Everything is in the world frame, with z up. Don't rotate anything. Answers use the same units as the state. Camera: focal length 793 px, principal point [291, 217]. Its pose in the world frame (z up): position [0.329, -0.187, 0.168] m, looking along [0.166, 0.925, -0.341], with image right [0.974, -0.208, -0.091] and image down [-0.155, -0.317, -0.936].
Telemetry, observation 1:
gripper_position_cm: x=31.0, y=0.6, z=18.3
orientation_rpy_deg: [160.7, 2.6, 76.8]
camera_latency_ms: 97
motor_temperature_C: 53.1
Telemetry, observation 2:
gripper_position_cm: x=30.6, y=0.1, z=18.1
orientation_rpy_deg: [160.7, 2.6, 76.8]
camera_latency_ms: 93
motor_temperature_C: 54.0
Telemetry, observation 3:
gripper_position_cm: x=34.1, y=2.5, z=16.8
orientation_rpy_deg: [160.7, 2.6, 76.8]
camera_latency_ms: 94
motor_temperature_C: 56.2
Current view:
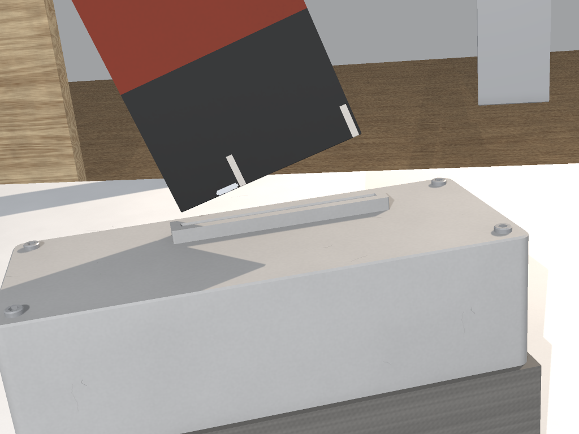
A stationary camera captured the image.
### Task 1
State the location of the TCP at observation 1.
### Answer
x=31.0, y=0.6, z=18.3
